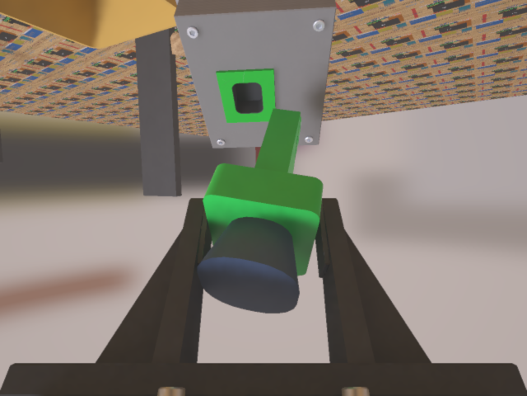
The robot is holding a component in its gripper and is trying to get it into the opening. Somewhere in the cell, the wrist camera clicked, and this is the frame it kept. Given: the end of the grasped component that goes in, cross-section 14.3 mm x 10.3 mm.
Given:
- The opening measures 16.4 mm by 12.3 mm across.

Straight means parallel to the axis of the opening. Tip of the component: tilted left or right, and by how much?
Right by 11°
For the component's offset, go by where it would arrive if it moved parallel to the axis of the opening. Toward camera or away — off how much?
1.1 mm toward the camera.
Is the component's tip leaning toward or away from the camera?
It's leaning away from the camera.
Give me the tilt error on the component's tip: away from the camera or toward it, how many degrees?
Away from the camera, 8°
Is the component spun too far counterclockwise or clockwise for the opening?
Clockwise
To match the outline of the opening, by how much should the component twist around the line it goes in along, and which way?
Anticlockwise, 3°.
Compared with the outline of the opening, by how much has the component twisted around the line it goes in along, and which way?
Clockwise, 3°.
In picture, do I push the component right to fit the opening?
No
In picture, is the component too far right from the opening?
Yes
